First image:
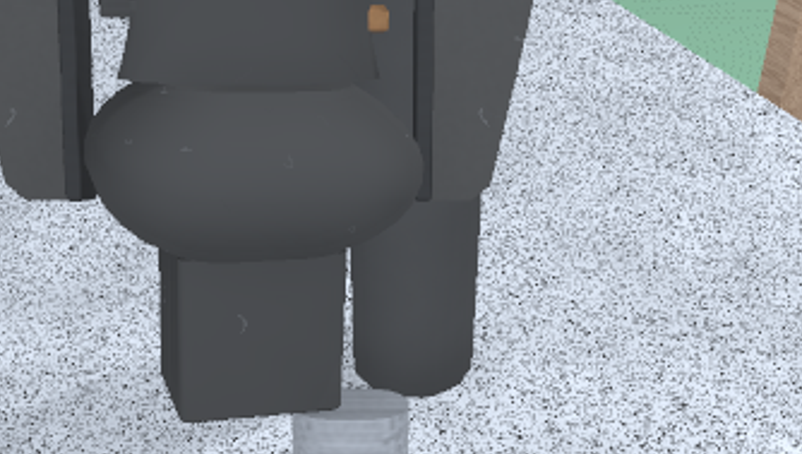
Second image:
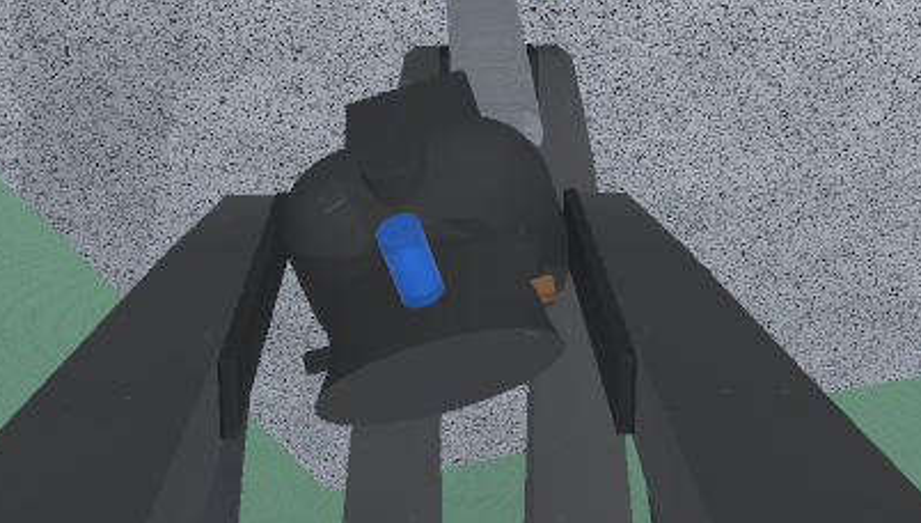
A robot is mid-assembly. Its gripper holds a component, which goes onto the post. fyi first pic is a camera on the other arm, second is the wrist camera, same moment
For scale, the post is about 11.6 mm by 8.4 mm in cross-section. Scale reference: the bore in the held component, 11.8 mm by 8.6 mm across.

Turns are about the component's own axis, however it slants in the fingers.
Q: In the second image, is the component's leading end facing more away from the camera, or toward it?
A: Away
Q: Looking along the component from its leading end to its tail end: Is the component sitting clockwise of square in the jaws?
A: Yes
